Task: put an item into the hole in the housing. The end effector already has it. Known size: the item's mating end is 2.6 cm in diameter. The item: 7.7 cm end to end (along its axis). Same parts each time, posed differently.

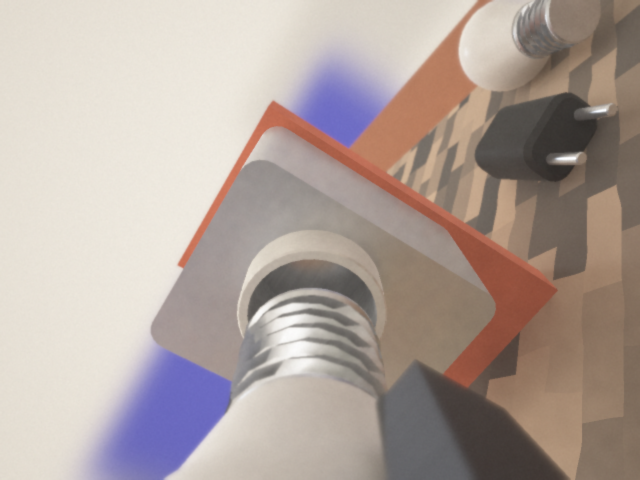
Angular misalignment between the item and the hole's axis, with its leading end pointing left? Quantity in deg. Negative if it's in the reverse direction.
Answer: 0
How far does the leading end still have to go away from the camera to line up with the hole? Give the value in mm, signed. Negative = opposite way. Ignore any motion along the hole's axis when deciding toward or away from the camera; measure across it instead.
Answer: 0.0
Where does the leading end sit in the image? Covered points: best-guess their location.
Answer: [311, 344]
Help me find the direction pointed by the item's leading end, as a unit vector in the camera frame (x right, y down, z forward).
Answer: [0.00, -0.38, 0.92]

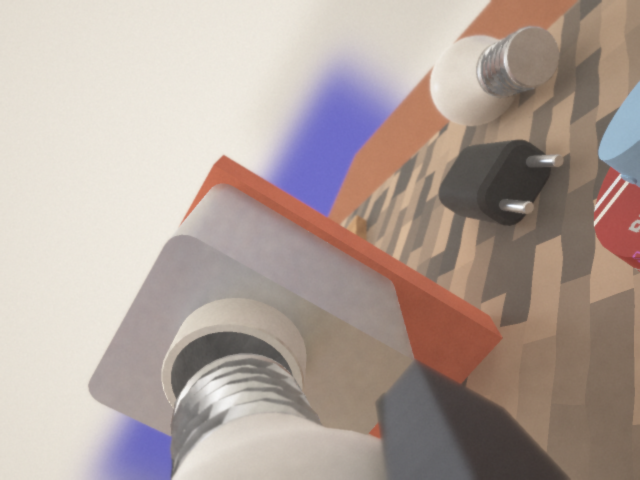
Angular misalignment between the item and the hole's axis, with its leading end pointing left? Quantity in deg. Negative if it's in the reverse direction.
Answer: 13
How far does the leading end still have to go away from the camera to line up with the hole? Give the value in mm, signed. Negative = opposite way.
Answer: 2.5
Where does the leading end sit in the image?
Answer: [239, 413]
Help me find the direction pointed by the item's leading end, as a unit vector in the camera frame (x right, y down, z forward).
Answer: [-0.28, -0.13, 0.95]

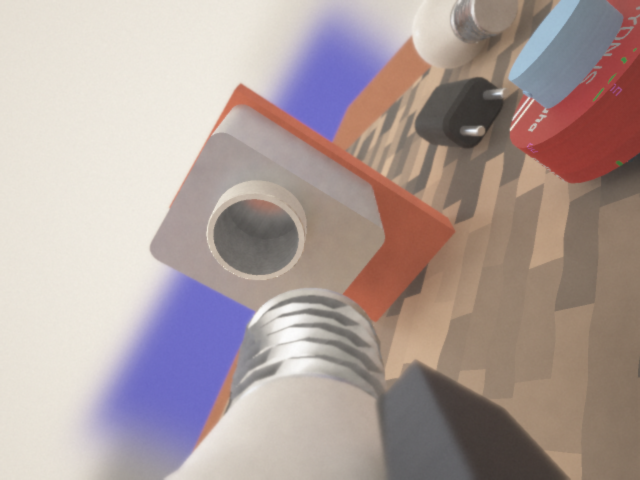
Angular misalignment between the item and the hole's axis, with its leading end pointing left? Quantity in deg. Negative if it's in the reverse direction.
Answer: -1
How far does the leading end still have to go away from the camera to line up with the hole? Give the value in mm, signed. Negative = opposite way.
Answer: 12.7
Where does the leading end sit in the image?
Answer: [311, 344]
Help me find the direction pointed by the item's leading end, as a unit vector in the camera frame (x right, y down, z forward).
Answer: [0.00, -0.38, 0.92]

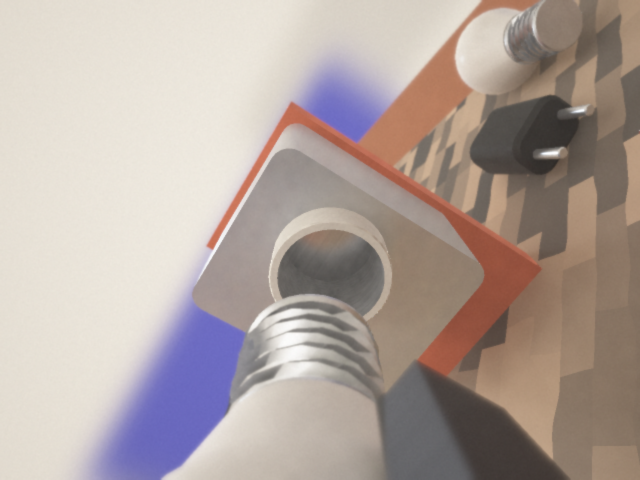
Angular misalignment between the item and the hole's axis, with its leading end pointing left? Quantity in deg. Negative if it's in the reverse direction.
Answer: 0
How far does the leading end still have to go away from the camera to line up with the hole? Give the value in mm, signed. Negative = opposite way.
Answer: 0.4
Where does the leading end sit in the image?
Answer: [310, 350]
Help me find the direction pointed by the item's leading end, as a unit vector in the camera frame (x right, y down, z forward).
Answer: [0.00, -0.36, 0.93]

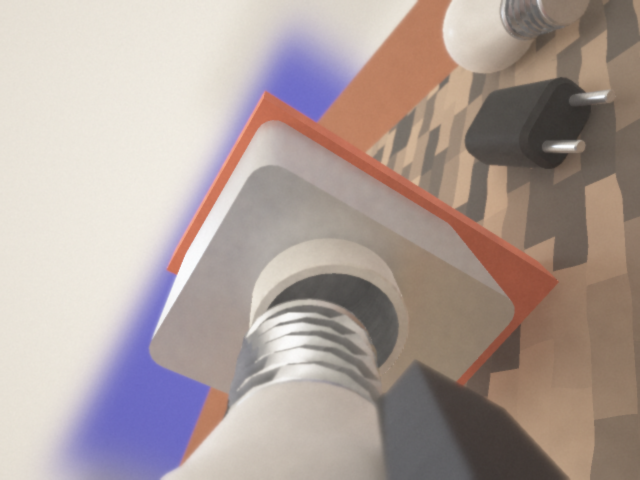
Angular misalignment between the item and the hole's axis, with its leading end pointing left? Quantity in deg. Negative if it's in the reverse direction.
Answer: -3
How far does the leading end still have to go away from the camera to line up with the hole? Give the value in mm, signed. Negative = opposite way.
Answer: -2.5
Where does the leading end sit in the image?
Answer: [308, 354]
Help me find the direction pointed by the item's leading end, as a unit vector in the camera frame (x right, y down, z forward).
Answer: [-0.01, -0.34, 0.94]

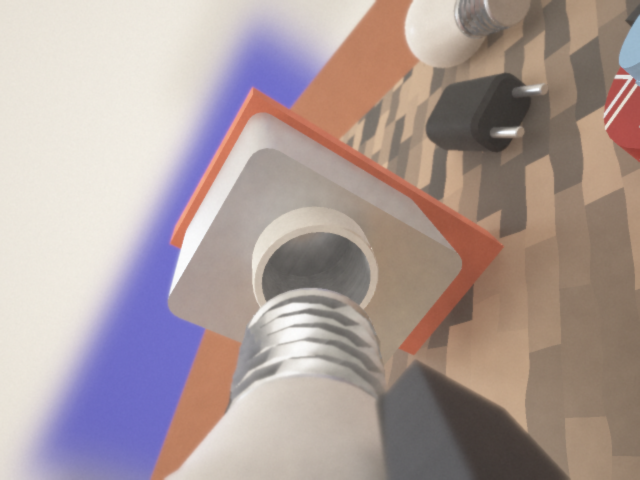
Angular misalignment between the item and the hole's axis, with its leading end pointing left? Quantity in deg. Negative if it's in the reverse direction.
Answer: -7
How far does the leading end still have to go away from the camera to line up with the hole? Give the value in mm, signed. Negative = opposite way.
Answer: 3.9
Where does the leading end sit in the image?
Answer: [311, 344]
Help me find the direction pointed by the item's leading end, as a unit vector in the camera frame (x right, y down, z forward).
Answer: [0.00, -0.38, 0.92]

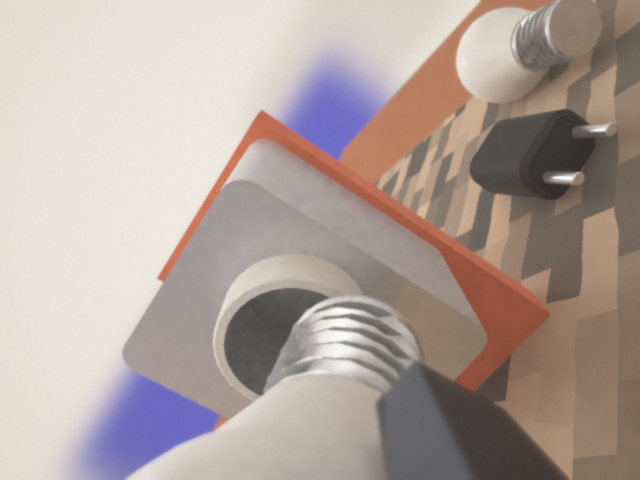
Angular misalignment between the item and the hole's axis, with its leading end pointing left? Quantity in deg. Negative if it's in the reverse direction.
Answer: -11
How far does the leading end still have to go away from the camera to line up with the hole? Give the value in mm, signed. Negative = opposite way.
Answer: 1.1
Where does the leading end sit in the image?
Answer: [356, 352]
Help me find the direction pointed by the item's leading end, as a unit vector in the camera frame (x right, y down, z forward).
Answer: [0.19, -0.33, 0.92]

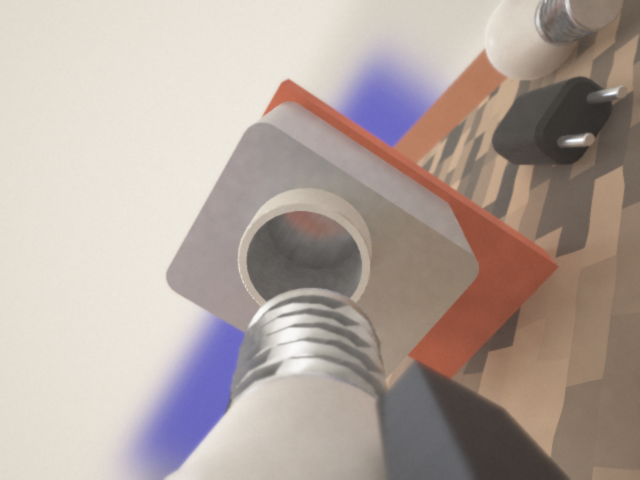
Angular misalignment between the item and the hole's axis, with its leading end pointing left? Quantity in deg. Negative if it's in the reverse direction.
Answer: 5
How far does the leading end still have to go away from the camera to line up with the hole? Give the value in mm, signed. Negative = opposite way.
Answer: -4.1
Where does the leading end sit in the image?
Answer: [311, 344]
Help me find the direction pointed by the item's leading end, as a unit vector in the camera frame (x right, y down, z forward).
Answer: [0.00, -0.38, 0.92]
